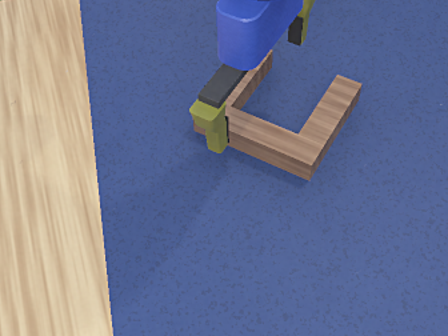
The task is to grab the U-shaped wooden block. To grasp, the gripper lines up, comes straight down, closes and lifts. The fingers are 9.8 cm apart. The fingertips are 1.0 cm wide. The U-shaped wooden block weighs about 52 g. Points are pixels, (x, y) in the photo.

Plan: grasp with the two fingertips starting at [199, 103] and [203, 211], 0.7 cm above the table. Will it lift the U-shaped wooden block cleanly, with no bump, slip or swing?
No.
